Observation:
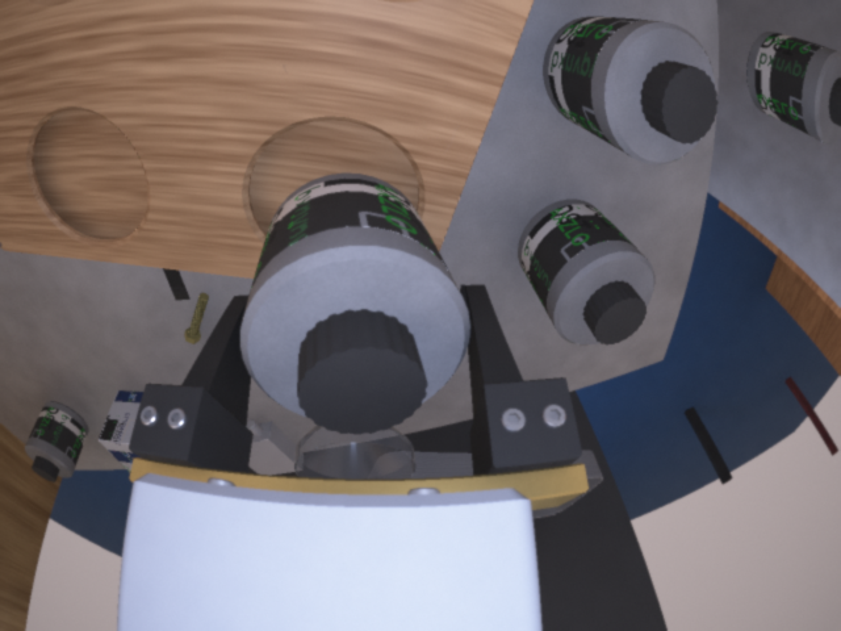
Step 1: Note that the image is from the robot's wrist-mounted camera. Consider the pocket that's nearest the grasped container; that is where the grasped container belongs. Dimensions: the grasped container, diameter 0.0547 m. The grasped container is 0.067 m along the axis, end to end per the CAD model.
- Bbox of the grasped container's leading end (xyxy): [273, 177, 417, 307]

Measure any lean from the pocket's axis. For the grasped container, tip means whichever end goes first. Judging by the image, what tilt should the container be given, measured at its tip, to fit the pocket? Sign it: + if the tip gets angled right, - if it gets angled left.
4°
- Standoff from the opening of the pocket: 14.1 mm
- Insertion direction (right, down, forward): [-0.07, -0.73, 0.68]
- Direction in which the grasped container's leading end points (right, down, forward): [-0.19, -0.58, 0.79]
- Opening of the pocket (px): (332, 204)
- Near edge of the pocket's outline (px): (342, 122)
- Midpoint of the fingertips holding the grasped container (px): (355, 296)
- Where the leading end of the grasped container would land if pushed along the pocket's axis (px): (347, 224)
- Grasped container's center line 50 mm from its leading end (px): (356, 343)
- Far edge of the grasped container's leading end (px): (340, 307)

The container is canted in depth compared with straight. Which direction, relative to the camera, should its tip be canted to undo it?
Toward the camera

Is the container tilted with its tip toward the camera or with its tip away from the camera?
It's tilted 12° with its tip away from the camera.
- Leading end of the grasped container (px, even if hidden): (345, 247)

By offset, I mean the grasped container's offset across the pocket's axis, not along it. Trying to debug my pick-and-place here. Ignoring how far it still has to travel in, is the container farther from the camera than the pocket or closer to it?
Farther
